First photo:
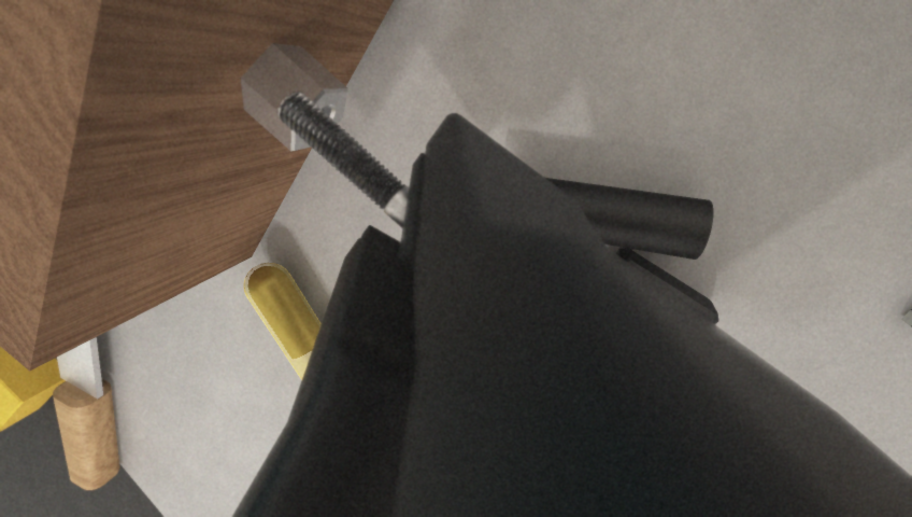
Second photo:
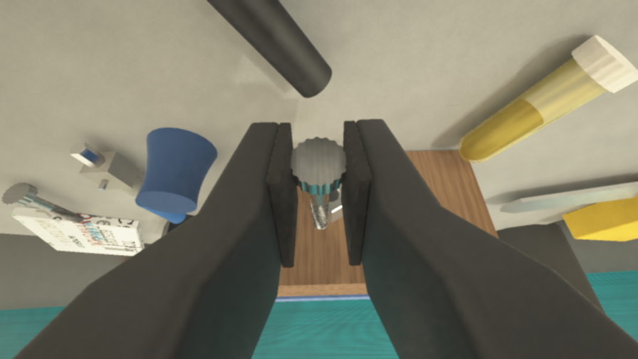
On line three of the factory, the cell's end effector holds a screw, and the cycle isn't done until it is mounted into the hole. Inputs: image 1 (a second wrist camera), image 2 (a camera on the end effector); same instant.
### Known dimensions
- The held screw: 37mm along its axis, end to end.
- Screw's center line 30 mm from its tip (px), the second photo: (319, 176)
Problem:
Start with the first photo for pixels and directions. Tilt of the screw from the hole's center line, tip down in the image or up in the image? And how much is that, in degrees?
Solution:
0°
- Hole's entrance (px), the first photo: (321, 121)
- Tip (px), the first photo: (290, 104)
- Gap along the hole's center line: 0.2 mm
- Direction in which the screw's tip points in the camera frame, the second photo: [0.01, 0.49, 0.87]
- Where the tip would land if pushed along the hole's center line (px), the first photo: (289, 104)
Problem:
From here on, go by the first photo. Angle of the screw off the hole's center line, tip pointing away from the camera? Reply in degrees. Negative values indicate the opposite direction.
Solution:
0
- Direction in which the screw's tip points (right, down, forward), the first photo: [-0.75, -0.67, -0.03]
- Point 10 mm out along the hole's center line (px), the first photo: (367, 162)
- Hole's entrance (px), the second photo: (331, 193)
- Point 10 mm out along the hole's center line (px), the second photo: (331, 179)
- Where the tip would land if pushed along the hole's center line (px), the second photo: (320, 222)
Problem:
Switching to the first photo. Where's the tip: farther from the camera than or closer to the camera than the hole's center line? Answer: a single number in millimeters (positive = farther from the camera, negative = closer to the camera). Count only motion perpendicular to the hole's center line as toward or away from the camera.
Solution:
-11.2
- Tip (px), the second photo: (320, 222)
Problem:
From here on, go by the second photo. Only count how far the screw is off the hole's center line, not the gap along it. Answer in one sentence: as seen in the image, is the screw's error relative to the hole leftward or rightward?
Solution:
Its error is leftward.
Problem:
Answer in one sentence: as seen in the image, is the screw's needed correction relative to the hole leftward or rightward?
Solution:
Its needed correction is rightward.
